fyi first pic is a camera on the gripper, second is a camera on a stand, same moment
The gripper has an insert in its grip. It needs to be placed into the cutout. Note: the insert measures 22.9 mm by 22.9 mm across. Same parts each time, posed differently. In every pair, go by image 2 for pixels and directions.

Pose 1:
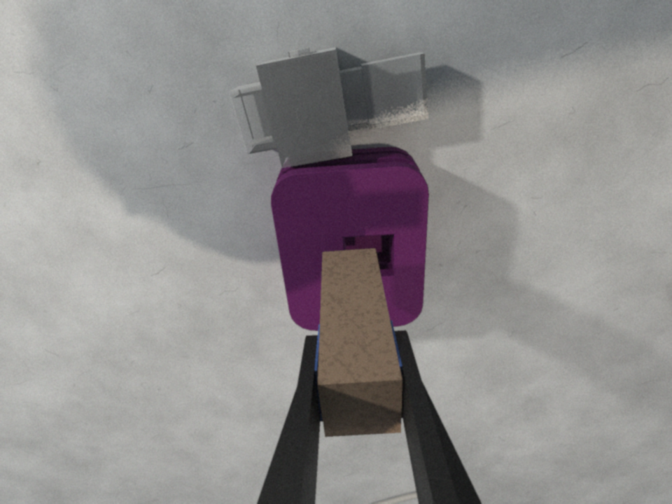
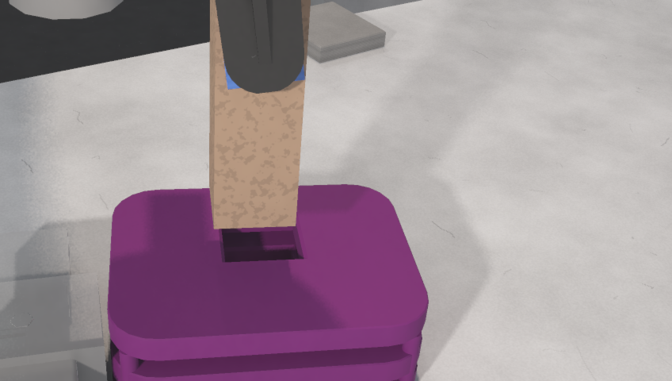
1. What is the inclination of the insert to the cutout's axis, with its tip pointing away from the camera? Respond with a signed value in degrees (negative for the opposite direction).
-1
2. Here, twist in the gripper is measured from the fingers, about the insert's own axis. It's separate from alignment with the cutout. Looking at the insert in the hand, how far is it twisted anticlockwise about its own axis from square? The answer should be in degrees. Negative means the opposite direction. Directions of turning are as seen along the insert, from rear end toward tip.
0
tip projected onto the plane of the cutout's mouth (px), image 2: (249, 255)
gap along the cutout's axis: 18.6 mm

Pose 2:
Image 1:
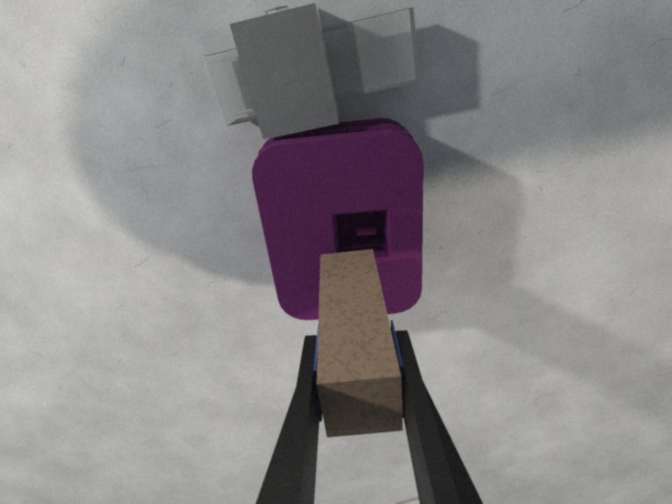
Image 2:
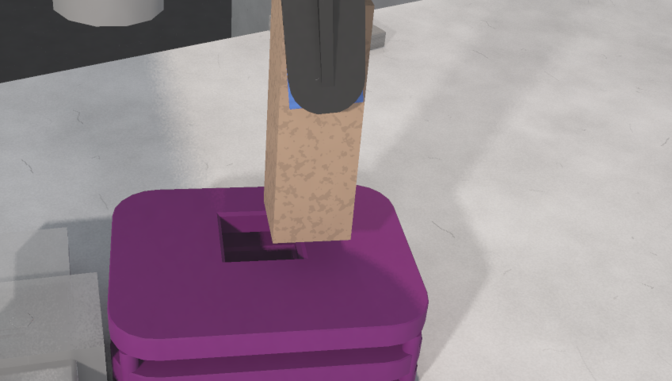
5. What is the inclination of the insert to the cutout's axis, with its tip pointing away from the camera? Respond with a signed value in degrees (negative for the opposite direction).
-2
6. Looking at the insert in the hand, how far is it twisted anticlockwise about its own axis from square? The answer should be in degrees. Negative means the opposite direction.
2
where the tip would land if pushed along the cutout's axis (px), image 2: (303, 247)
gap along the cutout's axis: 10.6 mm

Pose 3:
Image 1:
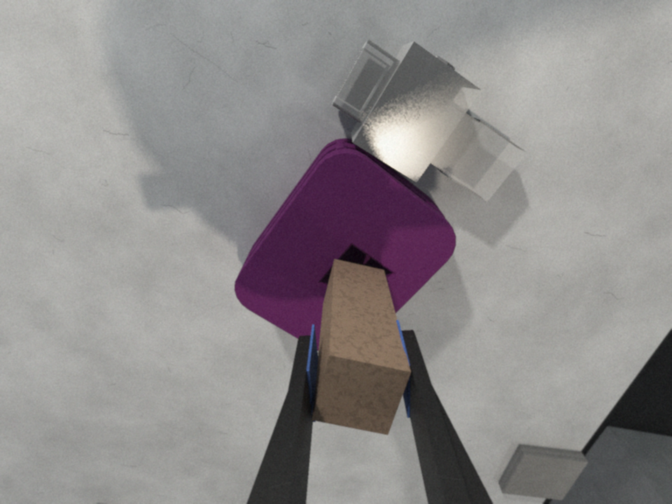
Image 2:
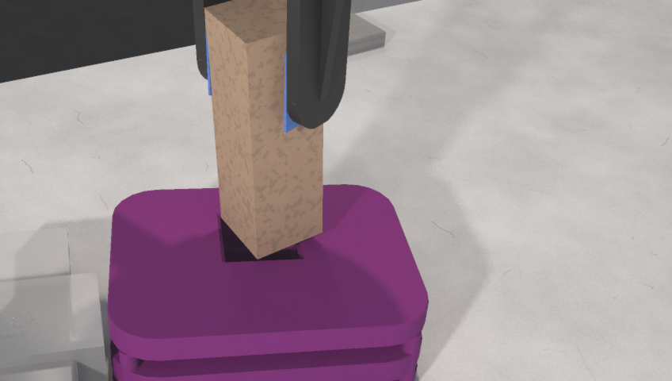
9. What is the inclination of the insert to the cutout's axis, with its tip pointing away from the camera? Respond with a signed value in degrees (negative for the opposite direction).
4
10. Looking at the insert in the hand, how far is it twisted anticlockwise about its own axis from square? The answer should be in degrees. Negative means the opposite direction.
-17
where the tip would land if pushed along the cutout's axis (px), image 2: (271, 234)
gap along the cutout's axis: 3.5 mm

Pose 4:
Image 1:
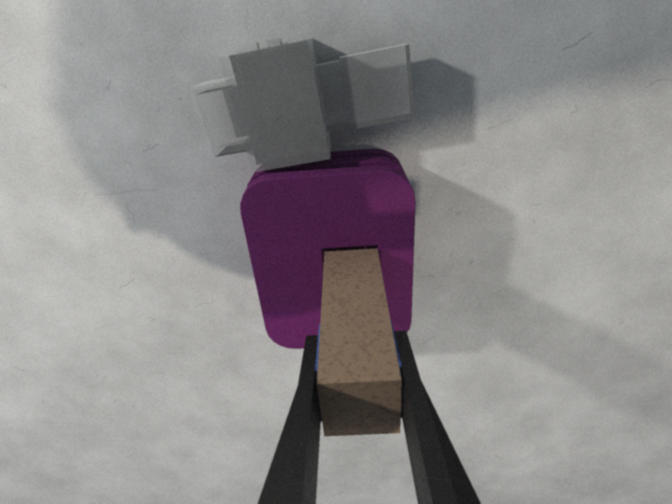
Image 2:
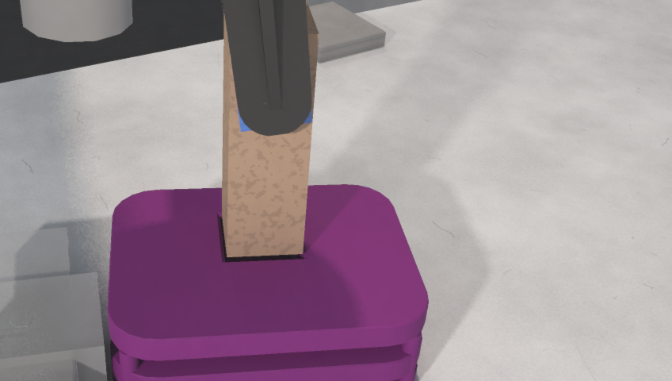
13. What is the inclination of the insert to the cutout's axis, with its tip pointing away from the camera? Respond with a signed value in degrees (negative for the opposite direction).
0
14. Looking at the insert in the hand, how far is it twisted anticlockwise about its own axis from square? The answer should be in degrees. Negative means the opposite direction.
0
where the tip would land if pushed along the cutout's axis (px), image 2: (261, 234)
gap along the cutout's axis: 0.8 mm

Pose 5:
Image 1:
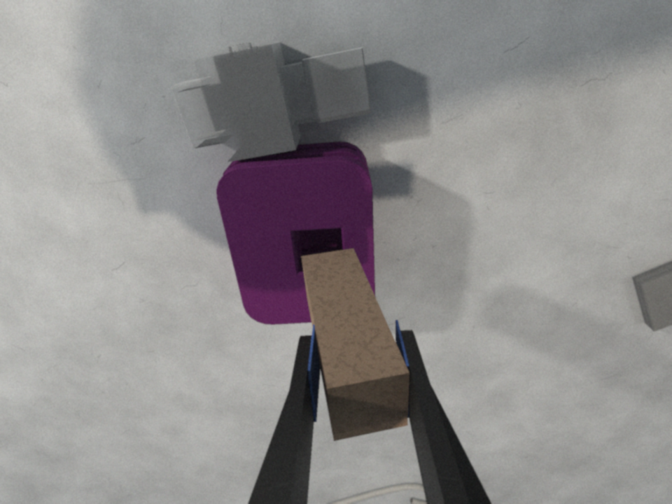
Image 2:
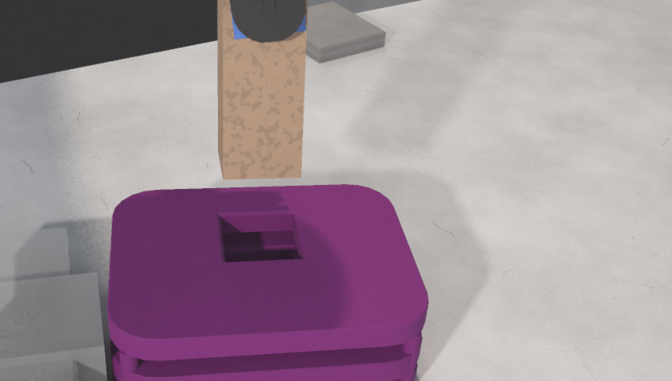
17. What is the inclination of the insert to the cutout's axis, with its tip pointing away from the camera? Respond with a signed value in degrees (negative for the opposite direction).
-10
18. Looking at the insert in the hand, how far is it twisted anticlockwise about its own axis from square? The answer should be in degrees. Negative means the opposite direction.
0
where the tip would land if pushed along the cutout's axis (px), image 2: (256, 224)
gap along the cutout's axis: 22.4 mm

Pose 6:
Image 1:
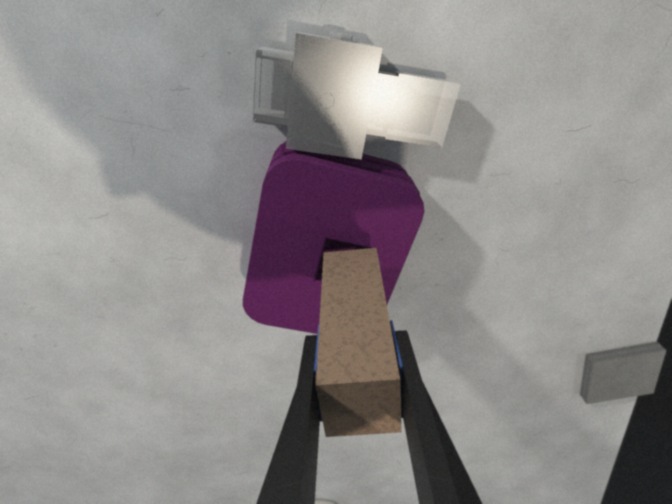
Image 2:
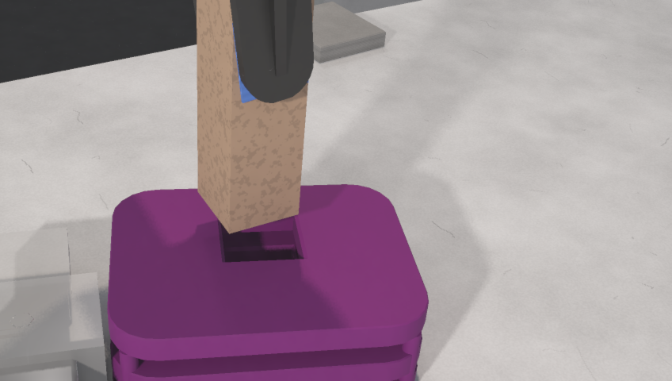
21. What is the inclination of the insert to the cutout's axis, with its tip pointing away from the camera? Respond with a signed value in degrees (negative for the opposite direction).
2
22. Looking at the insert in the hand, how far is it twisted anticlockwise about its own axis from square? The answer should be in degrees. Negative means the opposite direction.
2
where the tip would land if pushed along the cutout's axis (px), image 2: (246, 232)
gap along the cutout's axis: 11.2 mm
